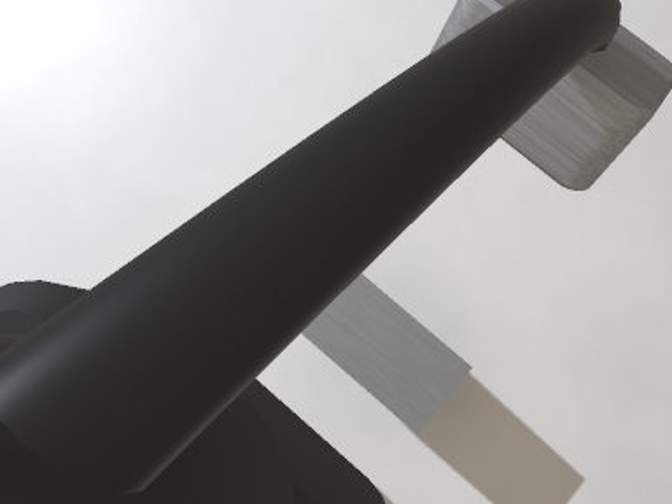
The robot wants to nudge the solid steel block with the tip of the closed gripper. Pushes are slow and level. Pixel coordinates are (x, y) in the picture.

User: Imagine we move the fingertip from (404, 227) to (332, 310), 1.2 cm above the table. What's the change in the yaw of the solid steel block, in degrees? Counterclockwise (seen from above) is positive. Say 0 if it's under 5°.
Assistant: 31
